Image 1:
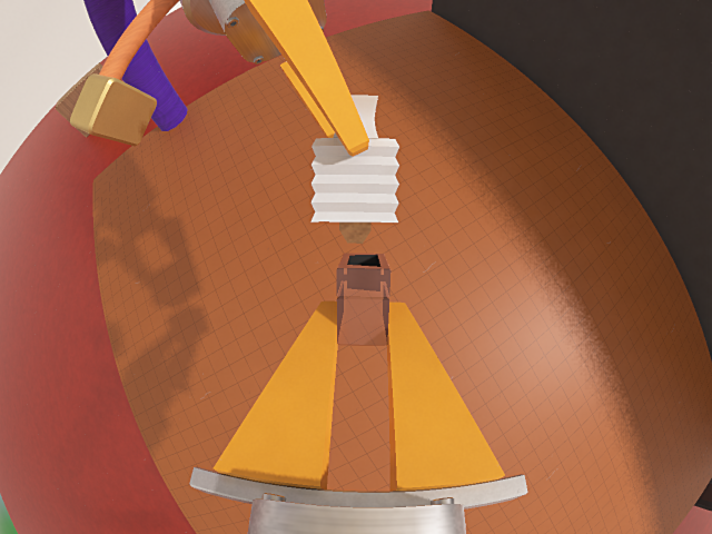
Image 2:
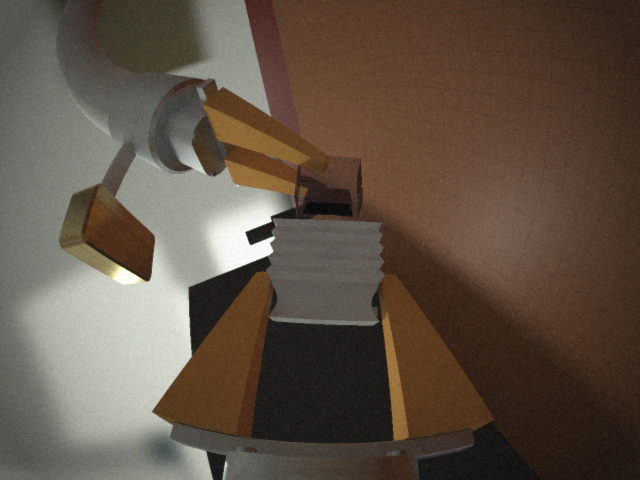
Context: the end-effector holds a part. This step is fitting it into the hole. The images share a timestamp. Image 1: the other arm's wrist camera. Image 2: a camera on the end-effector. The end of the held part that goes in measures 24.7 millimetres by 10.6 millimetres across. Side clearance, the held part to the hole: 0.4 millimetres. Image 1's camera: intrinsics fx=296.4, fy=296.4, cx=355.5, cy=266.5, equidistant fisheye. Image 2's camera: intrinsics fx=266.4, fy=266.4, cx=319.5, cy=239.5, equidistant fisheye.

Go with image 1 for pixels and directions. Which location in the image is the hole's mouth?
(363,259)

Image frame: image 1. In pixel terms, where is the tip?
(355,241)

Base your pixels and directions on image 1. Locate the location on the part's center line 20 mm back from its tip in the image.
(355,187)

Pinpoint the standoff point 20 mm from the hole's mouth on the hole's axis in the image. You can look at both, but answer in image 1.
(364,205)

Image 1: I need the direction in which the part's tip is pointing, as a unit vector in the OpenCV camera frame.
[-0.01, 0.98, 0.20]

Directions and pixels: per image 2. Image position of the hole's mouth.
(327,209)

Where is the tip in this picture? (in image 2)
(327,217)

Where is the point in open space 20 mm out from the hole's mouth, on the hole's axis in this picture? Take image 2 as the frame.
(326,246)

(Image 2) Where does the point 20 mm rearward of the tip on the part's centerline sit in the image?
(326,258)

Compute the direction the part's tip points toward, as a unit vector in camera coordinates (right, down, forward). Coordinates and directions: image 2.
[0.05, -0.90, 0.42]

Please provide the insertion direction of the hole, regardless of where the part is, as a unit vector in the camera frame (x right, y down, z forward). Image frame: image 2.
[0.05, -0.90, 0.42]

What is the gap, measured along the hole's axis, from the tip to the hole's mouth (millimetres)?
7

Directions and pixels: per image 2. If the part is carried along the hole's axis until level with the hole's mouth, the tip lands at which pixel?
(328,205)

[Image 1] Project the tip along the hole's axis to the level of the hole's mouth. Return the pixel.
(354,259)

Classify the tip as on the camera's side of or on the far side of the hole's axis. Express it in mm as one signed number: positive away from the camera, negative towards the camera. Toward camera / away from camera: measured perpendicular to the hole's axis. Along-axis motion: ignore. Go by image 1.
0

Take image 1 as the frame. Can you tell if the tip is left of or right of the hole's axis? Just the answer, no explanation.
Left

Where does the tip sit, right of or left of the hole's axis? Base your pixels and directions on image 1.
Left

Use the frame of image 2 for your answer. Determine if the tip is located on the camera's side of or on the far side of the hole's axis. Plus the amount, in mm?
3 mm to the camera's side

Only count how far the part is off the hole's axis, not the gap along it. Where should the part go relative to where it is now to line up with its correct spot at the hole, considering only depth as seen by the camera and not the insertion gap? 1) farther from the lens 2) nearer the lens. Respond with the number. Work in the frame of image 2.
1
